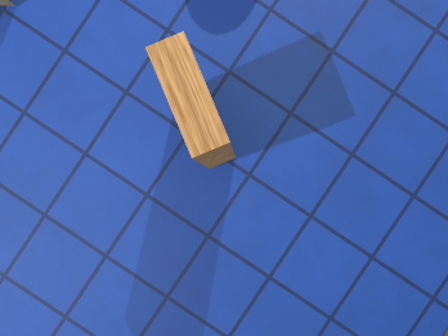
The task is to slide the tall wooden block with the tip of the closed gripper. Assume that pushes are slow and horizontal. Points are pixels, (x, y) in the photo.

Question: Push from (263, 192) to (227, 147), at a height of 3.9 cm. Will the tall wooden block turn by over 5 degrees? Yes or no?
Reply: No
